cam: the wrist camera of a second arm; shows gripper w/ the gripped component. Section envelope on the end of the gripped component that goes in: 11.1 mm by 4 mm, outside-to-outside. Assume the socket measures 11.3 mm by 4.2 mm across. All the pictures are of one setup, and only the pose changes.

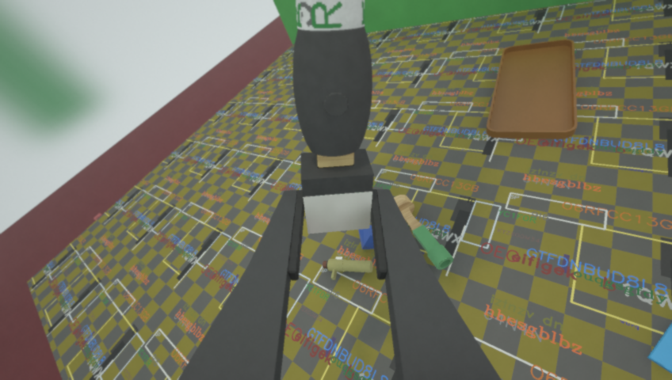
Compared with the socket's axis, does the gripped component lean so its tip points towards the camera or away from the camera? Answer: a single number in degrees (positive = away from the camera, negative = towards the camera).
0

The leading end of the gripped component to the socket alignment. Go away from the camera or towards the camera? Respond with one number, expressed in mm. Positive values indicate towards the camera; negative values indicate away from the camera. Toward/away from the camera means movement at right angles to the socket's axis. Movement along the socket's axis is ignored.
0.0

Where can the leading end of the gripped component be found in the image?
[335, 162]

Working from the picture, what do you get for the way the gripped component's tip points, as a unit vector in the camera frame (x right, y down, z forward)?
[0.02, 0.76, 0.65]

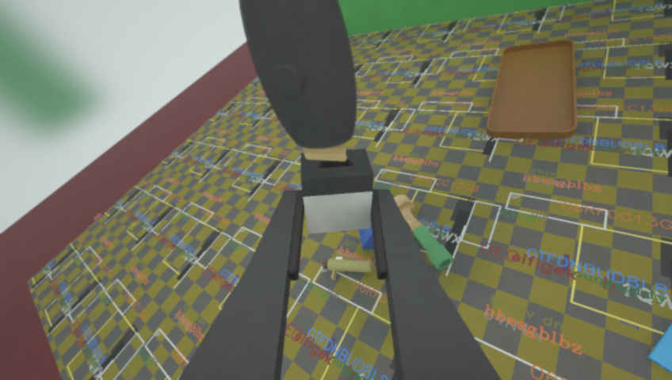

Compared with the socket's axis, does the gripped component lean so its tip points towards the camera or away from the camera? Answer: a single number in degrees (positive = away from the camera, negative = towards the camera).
1

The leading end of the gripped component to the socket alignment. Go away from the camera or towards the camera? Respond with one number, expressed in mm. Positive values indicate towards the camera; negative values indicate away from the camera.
-12.5

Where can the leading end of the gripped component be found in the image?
[328, 155]

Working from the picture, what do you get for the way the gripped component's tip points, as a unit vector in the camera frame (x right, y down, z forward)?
[0.20, 0.73, 0.66]

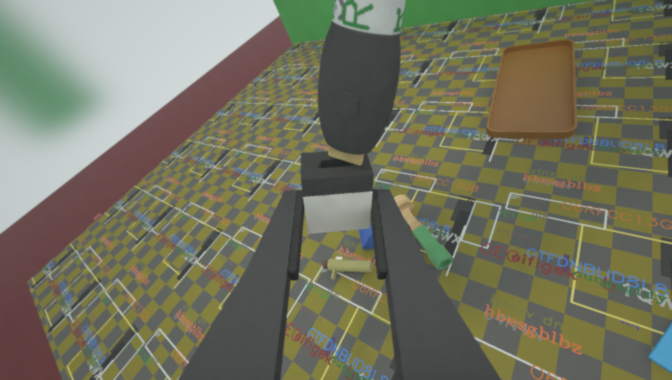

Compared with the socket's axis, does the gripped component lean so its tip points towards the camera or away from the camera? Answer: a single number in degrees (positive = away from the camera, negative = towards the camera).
6

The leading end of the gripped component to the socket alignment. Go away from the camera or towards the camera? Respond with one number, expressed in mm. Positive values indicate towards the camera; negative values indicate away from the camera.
1.8

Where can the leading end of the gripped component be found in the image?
[346, 157]

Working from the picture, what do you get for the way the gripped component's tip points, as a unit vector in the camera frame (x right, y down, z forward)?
[-0.09, 0.68, 0.73]

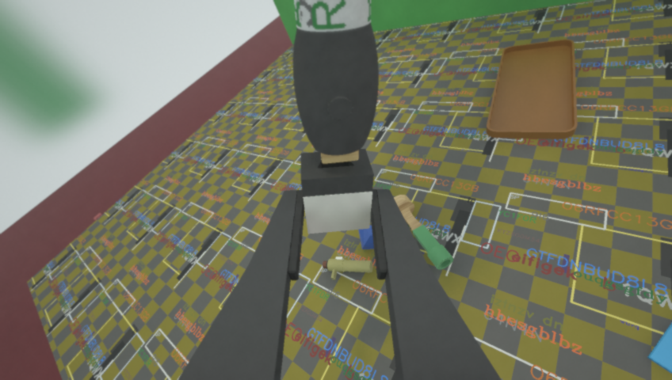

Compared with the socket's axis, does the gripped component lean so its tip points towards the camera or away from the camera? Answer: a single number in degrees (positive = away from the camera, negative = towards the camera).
9

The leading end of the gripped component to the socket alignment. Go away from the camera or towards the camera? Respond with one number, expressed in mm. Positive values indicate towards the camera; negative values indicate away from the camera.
-0.4

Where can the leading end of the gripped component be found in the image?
[339, 157]

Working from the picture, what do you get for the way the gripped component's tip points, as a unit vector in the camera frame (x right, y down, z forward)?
[0.04, 0.65, 0.76]

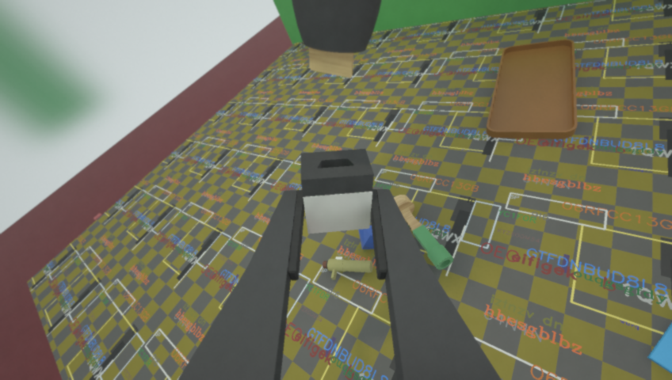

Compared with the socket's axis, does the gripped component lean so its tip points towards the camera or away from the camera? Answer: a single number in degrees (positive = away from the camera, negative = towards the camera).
1

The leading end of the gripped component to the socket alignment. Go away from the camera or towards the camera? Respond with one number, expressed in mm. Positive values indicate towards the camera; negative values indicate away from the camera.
-2.1

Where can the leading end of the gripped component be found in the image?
[333, 71]

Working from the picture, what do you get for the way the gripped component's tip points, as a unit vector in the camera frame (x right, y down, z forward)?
[-0.03, 0.75, 0.66]

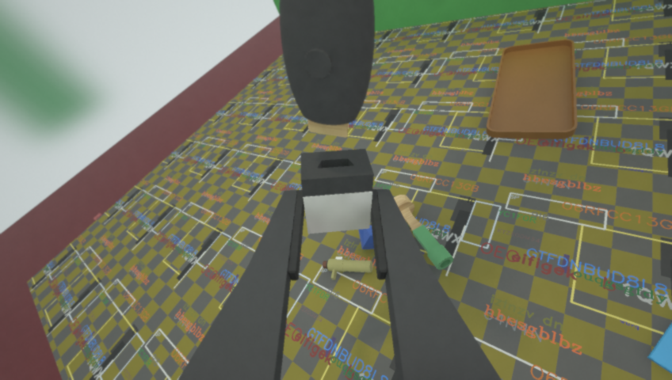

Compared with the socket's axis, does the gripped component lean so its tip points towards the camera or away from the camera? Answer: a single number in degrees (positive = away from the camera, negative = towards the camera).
9

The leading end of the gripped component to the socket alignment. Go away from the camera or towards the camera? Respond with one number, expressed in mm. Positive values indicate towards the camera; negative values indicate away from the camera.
-1.4

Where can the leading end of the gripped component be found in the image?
[329, 130]

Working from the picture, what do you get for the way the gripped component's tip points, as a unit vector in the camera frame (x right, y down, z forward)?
[0.00, 0.65, 0.76]

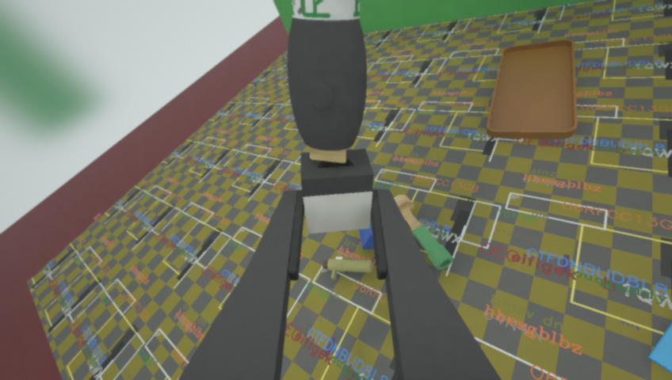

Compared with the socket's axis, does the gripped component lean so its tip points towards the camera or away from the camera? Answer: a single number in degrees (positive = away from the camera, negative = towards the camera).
-1

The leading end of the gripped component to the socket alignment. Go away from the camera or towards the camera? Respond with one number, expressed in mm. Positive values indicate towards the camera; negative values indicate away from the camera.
0.2

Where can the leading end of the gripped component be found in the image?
[329, 157]

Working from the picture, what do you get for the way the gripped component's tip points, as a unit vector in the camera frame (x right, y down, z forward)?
[0.00, 0.77, 0.64]

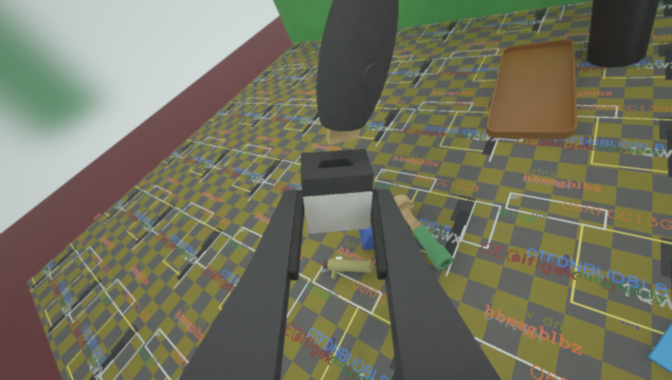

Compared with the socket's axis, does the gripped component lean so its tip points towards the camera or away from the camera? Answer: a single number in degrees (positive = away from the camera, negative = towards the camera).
2

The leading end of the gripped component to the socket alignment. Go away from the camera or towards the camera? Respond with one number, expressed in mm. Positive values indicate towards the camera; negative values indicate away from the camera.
3.5

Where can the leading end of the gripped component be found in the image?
[340, 138]

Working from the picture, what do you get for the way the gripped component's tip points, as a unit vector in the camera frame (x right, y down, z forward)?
[-0.16, 0.73, 0.66]
